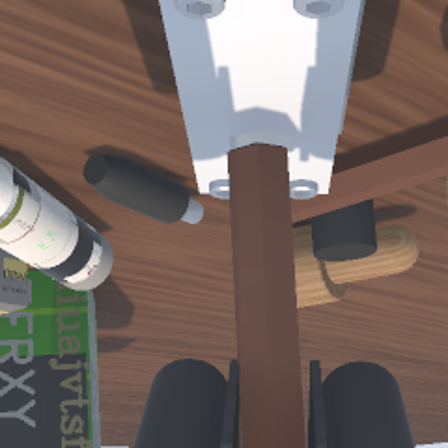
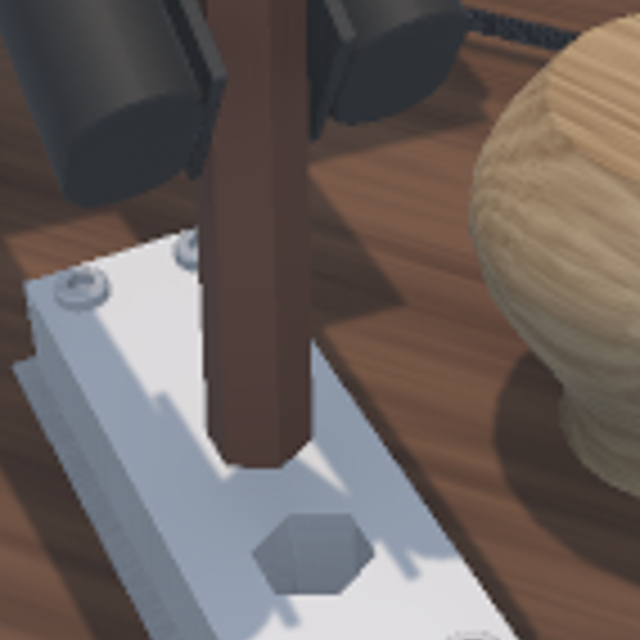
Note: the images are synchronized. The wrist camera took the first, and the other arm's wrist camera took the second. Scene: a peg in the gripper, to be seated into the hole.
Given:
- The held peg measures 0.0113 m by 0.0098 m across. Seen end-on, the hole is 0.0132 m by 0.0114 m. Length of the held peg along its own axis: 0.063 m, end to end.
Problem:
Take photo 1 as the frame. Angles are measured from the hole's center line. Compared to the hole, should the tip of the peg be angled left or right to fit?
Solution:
Right.
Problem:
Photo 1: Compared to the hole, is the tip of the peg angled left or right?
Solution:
Left.
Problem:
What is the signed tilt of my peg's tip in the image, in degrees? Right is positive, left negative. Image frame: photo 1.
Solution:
-4.1°
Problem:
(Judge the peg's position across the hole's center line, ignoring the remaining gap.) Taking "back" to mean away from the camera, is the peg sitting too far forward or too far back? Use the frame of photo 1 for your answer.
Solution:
too far forward
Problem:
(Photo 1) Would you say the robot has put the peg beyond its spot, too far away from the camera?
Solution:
No
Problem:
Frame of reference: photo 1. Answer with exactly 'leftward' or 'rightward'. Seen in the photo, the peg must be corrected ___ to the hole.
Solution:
rightward
